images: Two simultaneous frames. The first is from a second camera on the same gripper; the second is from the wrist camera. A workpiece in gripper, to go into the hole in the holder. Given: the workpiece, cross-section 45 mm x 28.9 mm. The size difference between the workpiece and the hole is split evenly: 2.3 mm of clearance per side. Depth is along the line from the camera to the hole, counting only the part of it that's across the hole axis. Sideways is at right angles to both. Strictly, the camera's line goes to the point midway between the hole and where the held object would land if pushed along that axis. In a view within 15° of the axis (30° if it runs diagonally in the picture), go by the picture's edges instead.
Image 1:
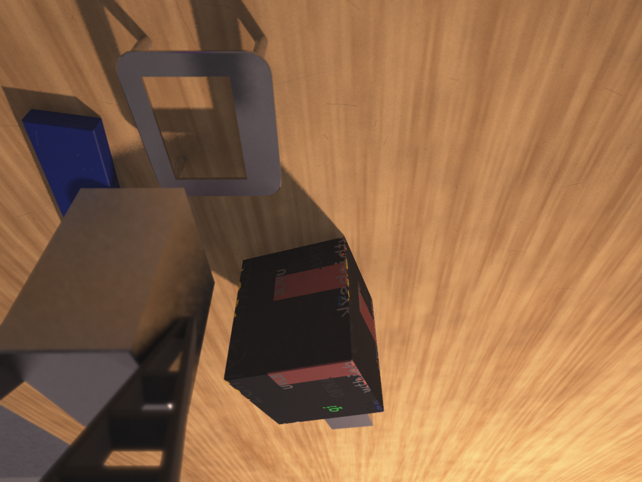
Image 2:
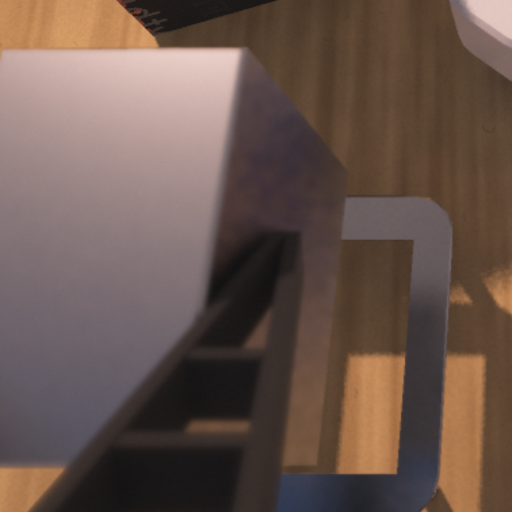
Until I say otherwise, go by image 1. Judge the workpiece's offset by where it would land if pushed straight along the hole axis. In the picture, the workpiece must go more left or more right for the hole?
More right

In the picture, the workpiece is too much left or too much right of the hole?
Too much left

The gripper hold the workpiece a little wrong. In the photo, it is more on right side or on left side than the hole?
Left side
